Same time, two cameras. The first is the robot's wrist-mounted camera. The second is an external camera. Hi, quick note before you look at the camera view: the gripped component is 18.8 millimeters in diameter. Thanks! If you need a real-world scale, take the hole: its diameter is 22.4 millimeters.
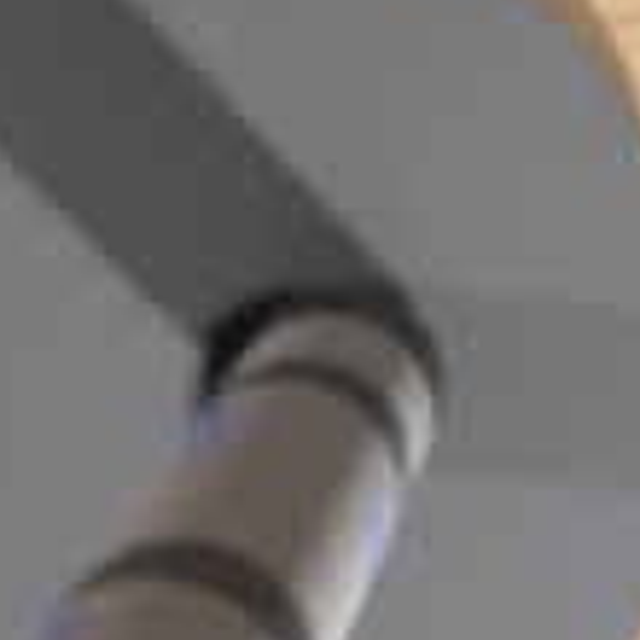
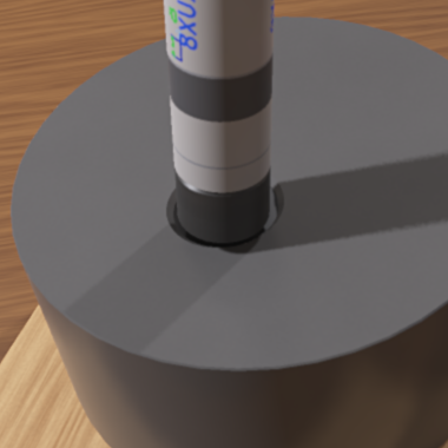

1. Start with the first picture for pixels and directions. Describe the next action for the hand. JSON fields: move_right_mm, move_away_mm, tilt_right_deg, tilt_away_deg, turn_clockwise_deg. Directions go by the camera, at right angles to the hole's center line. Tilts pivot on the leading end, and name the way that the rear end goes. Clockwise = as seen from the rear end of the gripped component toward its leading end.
{"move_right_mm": -4.0, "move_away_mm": 3.8, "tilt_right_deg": 6, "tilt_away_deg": 3, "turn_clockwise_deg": 0}
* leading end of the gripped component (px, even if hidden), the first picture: (350, 378)
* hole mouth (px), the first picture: (305, 402)
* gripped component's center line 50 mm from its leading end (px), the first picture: (268, 521)
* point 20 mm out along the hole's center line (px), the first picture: (296, 468)
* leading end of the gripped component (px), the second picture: (223, 214)
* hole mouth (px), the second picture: (225, 204)
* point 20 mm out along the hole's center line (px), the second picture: (212, 133)
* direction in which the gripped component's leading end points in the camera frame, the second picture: [-0.07, 0.73, 0.68]
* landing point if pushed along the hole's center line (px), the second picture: (225, 223)
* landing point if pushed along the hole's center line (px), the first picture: (351, 370)
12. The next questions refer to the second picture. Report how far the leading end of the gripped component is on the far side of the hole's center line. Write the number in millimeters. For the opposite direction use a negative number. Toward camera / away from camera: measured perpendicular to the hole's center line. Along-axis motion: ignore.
-5.5
